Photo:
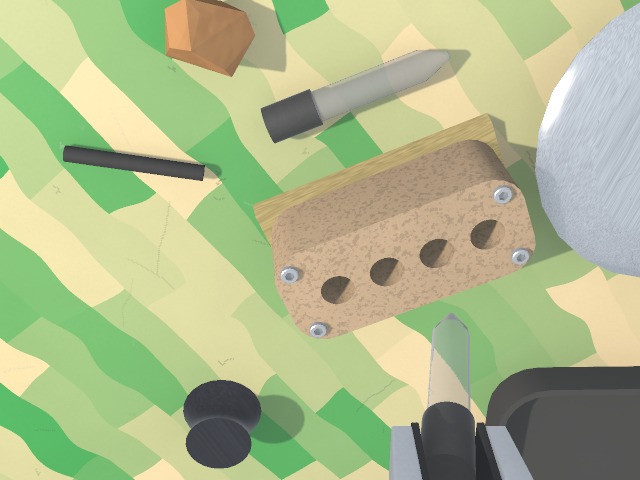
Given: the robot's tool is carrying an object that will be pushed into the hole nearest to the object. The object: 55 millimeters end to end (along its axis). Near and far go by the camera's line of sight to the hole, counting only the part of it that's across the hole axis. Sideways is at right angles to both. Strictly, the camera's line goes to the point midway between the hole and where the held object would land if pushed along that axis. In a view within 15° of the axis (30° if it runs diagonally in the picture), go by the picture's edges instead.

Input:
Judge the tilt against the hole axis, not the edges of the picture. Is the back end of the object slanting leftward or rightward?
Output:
It slants leftward.
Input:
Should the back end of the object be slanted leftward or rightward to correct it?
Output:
It should be slanted rightward.
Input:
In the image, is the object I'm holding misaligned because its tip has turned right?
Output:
Yes
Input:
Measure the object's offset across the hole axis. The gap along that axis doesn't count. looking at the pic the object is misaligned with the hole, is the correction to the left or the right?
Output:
to the right
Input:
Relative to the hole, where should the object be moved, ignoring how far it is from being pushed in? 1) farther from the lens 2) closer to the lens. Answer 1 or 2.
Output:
2
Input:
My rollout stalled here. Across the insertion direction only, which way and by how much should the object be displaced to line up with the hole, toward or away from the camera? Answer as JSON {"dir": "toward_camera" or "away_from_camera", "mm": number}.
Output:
{"dir": "toward_camera", "mm": 1}
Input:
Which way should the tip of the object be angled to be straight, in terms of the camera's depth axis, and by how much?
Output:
Toward the camera, 11°
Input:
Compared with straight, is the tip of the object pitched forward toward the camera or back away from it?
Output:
The tip is pitched back away from the camera.
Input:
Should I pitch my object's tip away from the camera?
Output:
No.
